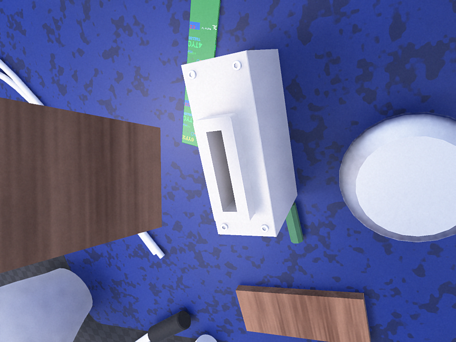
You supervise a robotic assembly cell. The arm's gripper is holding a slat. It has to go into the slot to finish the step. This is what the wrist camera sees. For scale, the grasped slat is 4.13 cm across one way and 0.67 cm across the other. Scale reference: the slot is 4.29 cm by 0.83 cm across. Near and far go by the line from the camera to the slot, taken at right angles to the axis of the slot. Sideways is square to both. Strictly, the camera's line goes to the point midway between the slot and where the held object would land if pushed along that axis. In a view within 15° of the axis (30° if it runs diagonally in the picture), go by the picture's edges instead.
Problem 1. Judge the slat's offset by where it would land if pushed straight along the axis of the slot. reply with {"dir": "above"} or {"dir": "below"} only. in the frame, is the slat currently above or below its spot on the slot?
{"dir": "above"}

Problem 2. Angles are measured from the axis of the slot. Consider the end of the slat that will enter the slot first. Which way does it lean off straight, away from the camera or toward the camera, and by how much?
Away from the camera, 10°

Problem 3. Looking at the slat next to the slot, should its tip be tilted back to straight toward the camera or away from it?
Its tip should be tilted back toward the camera.

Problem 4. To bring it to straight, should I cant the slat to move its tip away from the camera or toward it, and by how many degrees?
Tip toward the camera, 10°

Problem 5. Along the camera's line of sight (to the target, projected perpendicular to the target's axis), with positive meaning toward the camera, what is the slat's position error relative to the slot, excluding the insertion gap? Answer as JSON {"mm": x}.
{"mm": -7.9}

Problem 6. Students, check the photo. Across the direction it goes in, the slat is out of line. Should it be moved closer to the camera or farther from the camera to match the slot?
Closer

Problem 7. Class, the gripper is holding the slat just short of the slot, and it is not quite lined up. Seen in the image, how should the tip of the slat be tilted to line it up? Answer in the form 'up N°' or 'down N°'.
up 16°

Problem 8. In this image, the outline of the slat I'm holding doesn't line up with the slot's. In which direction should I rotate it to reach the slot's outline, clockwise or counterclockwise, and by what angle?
Counterclockwise, 2°.
